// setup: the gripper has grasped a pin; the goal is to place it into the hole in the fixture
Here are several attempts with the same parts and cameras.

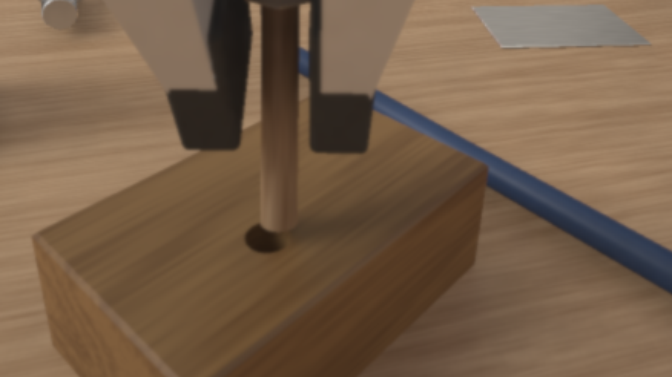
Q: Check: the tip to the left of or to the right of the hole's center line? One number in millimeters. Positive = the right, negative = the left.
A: 1.6
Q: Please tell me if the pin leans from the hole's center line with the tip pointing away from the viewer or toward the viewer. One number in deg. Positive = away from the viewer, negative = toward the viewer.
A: -10
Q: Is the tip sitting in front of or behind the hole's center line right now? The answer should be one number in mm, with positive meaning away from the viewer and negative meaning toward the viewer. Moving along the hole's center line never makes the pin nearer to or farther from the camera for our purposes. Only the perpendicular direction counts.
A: 0.8

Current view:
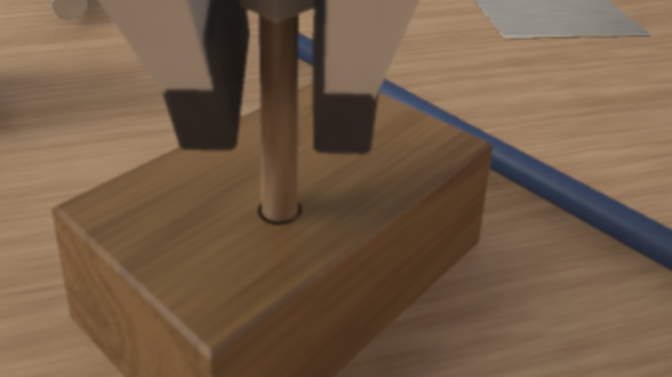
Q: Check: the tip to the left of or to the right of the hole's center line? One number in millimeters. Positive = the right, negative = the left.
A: 0.0
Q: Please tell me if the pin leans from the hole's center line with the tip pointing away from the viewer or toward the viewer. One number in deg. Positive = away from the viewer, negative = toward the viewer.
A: 0
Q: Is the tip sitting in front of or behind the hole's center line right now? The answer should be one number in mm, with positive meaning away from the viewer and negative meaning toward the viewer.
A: 0.0

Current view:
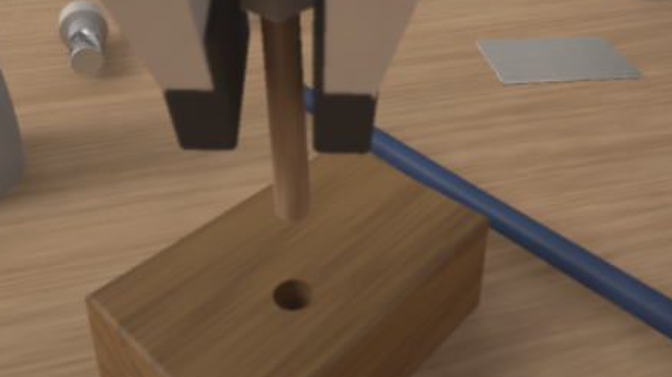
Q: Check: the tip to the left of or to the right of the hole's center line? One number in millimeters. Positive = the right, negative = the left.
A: 0.3
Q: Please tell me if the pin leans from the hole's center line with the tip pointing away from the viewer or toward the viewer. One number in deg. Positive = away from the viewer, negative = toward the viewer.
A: 0
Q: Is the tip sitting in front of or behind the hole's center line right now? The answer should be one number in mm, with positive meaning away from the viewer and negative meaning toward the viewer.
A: -1.8
